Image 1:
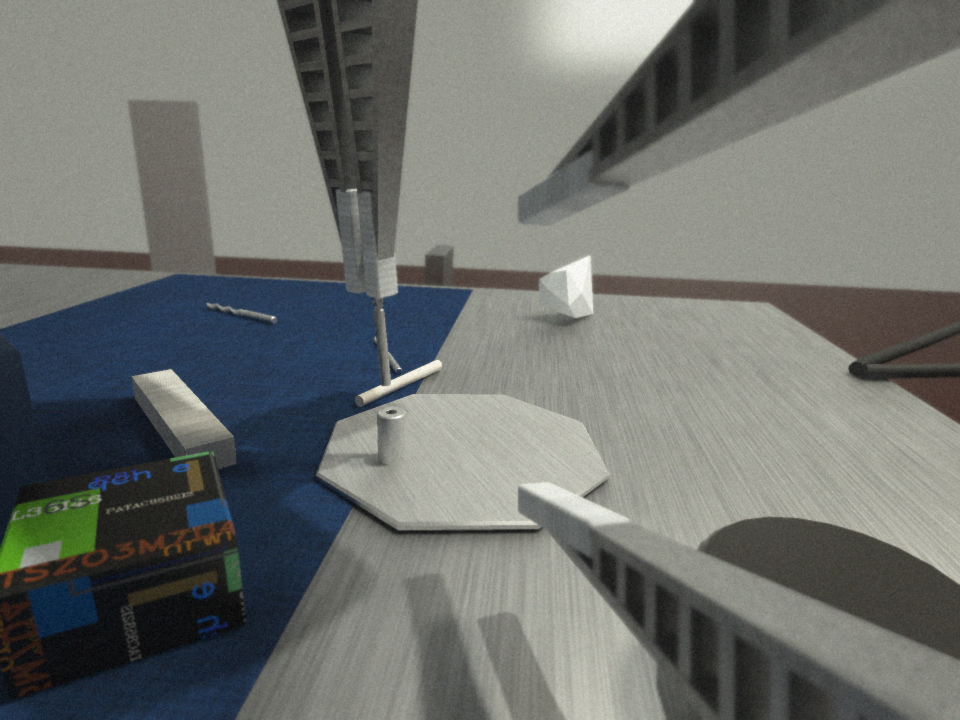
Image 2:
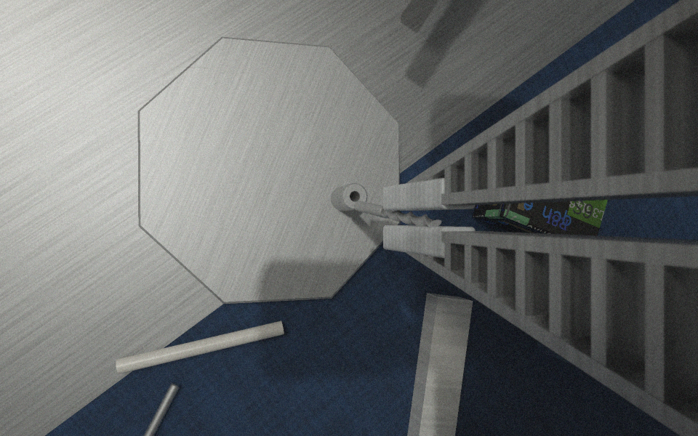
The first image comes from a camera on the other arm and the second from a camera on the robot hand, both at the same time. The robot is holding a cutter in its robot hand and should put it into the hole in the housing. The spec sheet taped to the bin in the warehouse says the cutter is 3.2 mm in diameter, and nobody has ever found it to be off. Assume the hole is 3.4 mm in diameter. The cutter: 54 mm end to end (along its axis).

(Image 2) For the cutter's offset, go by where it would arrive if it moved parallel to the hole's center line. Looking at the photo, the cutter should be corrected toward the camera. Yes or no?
No
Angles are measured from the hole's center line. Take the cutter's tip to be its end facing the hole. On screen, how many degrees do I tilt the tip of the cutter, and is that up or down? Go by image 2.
5.9°, down
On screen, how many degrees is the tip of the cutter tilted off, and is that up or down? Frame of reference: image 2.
5.9°, up
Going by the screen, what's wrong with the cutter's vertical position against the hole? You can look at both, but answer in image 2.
It's low
